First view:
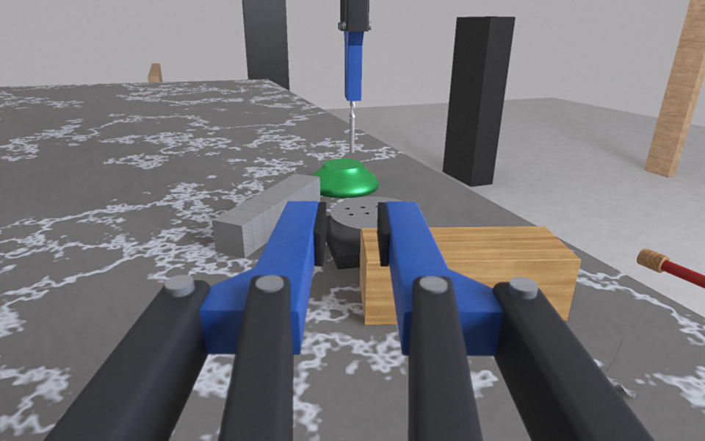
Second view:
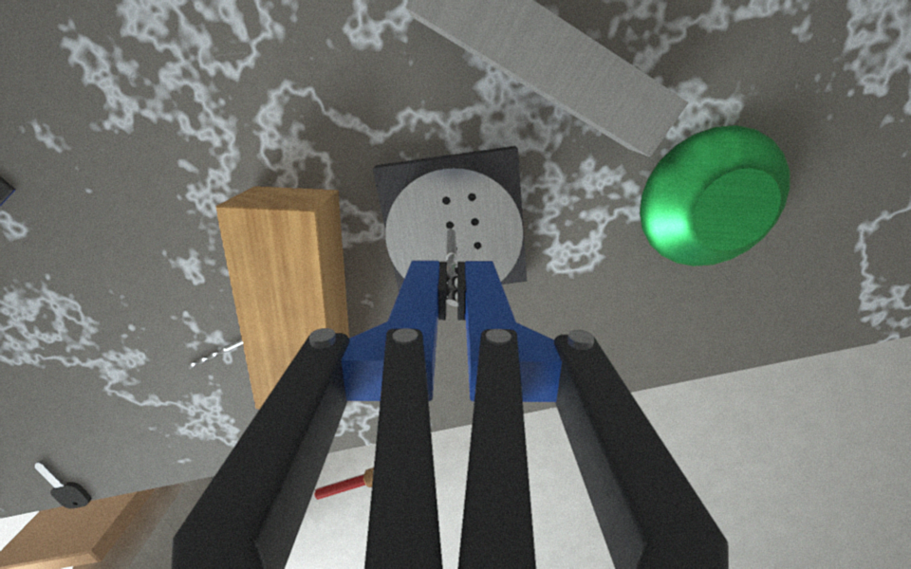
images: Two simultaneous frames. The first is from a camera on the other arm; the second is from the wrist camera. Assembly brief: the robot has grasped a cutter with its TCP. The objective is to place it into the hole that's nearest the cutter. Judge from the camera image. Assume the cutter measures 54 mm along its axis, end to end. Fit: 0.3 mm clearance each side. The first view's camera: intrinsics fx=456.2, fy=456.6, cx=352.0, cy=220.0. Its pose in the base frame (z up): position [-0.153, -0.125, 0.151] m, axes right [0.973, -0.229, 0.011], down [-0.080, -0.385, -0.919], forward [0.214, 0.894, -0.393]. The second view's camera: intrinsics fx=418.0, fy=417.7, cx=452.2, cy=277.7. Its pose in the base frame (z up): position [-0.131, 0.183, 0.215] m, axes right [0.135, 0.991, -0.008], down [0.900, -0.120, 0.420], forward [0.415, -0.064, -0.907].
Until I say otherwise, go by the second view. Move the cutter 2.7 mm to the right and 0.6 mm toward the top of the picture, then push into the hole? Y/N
No. That move goes the wrong way. Shift the cutter 2.7 mm to the left and 0.6 mm toward the top of the picture. Then slide it straight in.
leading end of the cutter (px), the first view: (351, 152)
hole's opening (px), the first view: (350, 214)
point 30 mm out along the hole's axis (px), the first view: (351, 174)
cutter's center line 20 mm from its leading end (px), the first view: (352, 123)
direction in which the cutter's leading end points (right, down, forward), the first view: [-0.01, 0.93, 0.38]
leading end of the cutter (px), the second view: (451, 233)
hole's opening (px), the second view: (446, 200)
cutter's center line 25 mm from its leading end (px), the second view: (451, 259)
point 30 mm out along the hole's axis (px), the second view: (444, 219)
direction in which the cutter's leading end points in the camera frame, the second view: [-0.01, -0.42, 0.91]
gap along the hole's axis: 44.9 mm
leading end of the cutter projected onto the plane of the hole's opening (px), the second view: (452, 202)
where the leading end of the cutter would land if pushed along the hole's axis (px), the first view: (351, 213)
